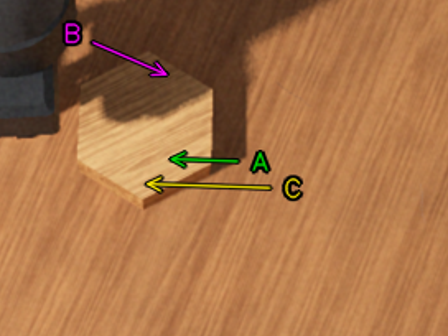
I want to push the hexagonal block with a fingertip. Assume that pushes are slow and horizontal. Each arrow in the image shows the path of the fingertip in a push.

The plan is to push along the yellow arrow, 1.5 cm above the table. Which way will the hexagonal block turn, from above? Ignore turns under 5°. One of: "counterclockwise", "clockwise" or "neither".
clockwise

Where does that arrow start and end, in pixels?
From (270, 187) to (147, 183)
